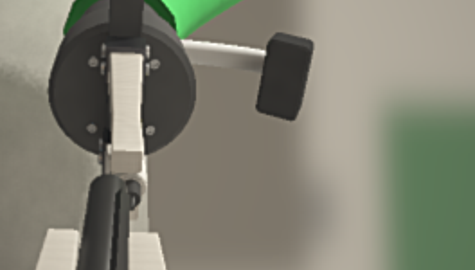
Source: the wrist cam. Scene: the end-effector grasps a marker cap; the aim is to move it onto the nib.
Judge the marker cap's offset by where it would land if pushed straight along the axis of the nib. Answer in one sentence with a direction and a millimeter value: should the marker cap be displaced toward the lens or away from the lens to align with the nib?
It should be displaced 9.5 mm away from the lens.

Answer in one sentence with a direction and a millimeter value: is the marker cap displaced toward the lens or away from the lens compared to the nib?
It is displaced 9.5 mm toward the lens.

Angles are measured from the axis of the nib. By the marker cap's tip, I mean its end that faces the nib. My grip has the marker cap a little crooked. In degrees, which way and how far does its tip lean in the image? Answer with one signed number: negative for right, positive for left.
-2°

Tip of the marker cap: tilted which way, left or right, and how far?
2° to the right

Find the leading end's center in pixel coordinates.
[108, 190]

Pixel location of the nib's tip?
[131, 208]

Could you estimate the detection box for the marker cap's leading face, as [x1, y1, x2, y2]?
[89, 173, 127, 206]

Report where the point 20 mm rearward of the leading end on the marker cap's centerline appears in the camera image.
[104, 228]

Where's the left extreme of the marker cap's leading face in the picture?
[89, 189]

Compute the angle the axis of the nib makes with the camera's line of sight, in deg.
34

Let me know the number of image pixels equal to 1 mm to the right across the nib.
3.1

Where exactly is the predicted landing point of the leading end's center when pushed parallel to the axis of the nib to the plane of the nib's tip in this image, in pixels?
[108, 183]

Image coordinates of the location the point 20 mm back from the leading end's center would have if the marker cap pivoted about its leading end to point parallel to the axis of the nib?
[107, 228]

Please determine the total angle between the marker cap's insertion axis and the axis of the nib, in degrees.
2
